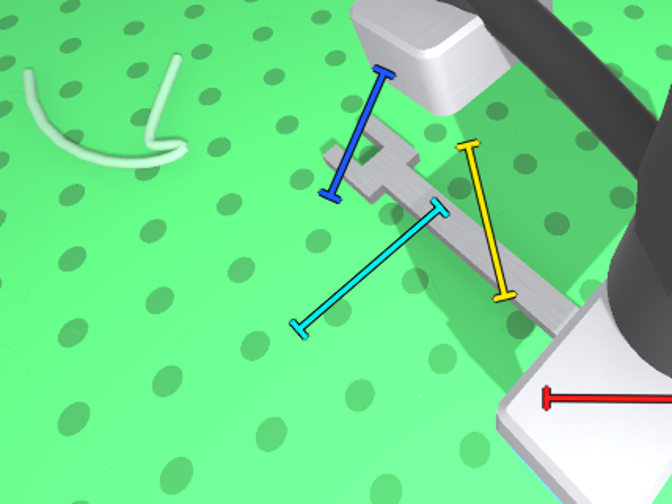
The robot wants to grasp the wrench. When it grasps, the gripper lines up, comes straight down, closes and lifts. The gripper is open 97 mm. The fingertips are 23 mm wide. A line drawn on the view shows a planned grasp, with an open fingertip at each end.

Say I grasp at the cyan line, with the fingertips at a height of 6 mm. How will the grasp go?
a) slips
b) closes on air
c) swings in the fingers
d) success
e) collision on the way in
e
